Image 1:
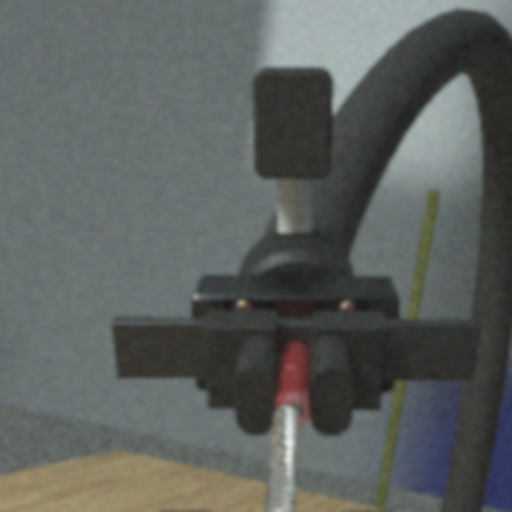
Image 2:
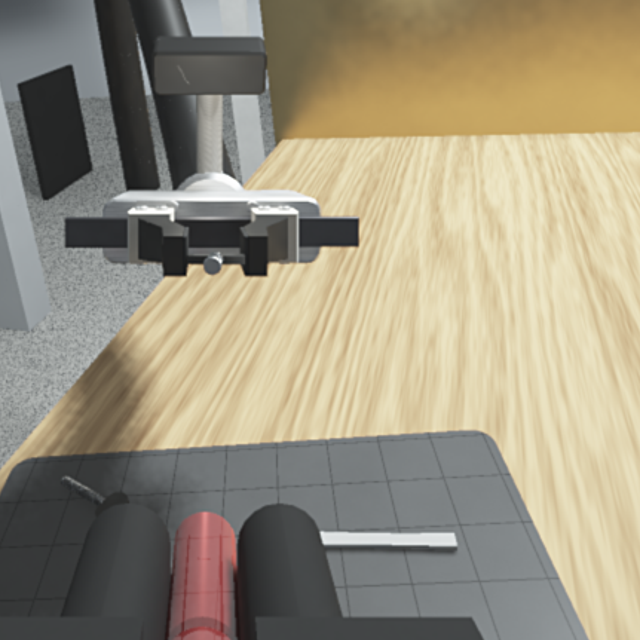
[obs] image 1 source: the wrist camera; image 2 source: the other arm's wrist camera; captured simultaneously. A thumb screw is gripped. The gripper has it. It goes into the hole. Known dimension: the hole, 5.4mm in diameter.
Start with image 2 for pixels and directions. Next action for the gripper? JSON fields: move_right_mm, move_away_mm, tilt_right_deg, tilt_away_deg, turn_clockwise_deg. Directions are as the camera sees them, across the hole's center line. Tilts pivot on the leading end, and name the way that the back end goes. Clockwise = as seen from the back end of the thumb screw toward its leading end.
{"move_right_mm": -0.1, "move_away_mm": 29.9, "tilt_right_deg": -2, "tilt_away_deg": -8, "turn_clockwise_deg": 0}

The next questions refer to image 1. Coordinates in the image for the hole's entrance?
(293, 413)

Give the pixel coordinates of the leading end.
(286, 416)

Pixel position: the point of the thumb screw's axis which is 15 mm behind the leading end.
(283, 462)

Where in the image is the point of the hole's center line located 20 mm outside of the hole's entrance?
(293, 445)

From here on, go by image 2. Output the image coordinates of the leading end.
(212, 266)

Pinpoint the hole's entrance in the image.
(204, 540)

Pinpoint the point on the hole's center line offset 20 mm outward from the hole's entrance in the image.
(206, 475)

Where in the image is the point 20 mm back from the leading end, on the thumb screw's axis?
(214, 262)

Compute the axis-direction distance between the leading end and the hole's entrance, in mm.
68.9

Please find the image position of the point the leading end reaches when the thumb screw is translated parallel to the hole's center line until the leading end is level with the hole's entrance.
(210, 350)

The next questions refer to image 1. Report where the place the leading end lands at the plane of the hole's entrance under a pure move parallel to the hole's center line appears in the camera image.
(291, 307)
